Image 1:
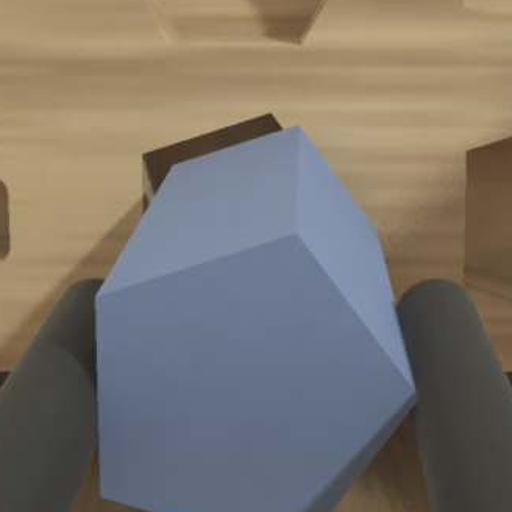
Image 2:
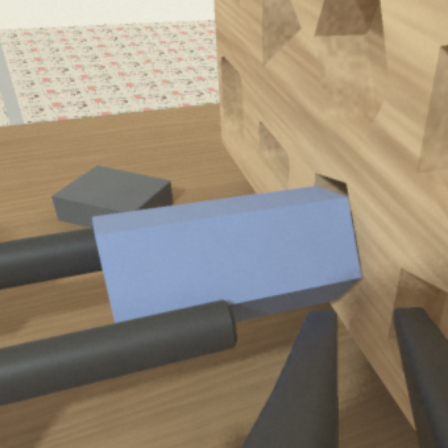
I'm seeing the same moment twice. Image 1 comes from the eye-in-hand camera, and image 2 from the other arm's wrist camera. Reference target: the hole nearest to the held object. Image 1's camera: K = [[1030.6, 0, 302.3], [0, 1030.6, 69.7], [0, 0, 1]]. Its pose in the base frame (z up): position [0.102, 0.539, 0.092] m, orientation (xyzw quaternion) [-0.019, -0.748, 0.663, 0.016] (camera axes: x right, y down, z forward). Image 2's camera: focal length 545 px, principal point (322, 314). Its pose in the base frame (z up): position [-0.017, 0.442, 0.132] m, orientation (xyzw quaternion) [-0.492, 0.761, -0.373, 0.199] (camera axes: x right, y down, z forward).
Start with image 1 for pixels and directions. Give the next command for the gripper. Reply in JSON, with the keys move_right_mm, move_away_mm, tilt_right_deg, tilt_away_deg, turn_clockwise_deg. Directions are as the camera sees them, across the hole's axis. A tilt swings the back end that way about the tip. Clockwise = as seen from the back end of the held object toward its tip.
{"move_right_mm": -4.9, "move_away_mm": -0.2, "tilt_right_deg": 0, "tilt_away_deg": 0, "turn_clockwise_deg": 0}
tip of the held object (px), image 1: (264, 229)
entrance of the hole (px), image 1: (235, 220)
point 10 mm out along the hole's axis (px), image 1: (231, 237)
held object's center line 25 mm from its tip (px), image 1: (257, 279)
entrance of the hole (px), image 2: (332, 229)
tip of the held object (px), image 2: (333, 242)
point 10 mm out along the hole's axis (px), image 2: (301, 235)
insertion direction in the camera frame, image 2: [0.92, -0.21, 0.34]
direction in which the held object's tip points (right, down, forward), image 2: [0.92, -0.21, 0.34]
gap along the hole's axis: 1.6 mm
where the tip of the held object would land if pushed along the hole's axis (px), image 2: (339, 241)
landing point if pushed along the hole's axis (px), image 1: (264, 226)
